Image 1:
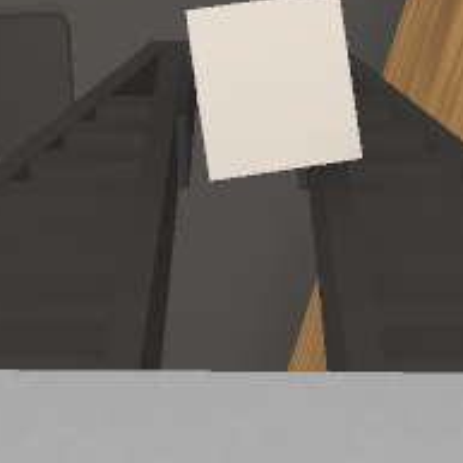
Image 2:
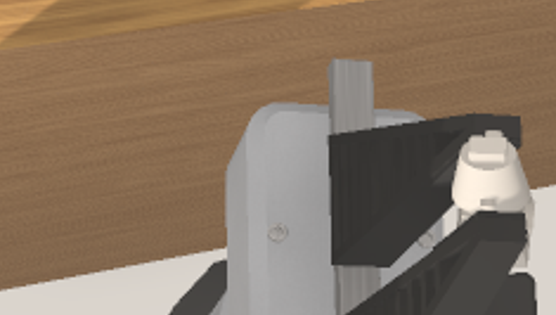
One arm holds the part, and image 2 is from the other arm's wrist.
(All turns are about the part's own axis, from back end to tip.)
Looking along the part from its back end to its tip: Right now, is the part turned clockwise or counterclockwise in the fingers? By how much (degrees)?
8° counterclockwise
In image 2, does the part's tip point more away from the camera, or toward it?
Toward
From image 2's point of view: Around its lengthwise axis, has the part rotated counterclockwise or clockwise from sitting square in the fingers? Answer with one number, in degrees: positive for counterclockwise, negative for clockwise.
-8
